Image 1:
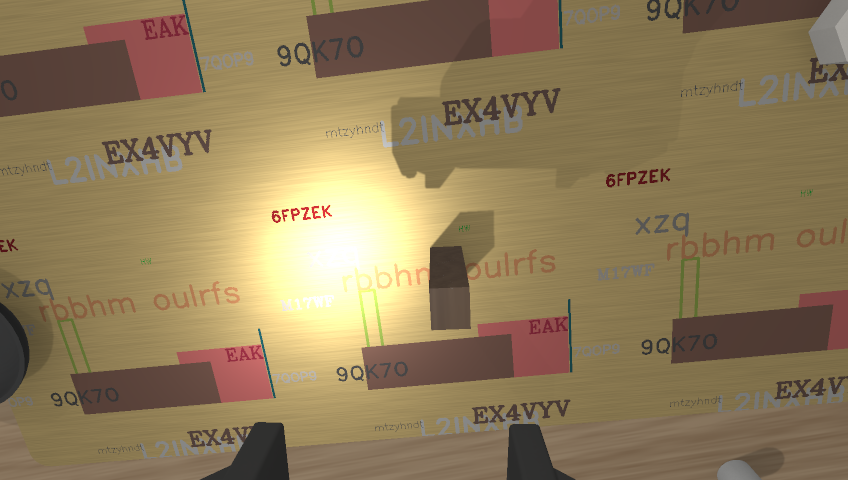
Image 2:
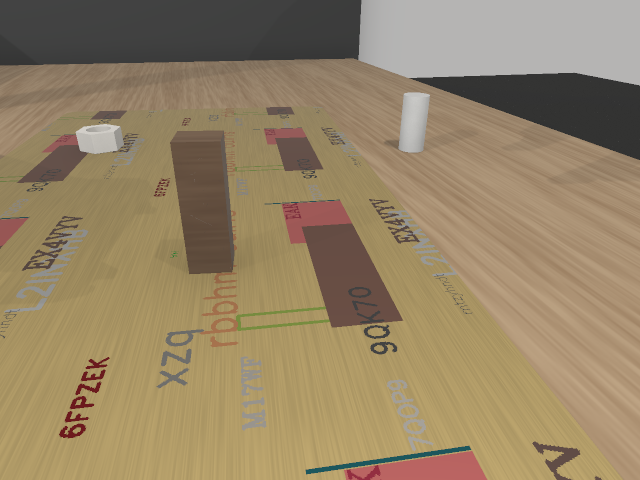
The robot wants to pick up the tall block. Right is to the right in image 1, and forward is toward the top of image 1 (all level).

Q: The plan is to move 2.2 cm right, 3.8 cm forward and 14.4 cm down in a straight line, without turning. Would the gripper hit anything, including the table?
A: No
